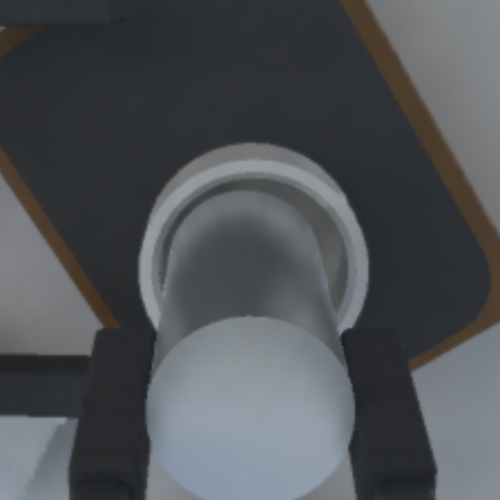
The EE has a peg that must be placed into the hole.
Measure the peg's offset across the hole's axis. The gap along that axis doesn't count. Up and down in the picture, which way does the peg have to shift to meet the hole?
Down

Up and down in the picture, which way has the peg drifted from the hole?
Up

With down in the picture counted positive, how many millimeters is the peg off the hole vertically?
-1 mm

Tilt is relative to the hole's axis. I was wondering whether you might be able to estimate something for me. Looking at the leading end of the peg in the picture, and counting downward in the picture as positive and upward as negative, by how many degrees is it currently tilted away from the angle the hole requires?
-3°

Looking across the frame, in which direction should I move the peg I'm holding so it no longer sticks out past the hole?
To the right.

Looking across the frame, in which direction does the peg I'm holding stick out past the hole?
To the left.

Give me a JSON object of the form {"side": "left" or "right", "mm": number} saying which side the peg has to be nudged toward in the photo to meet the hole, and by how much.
{"side": "right", "mm": 1}
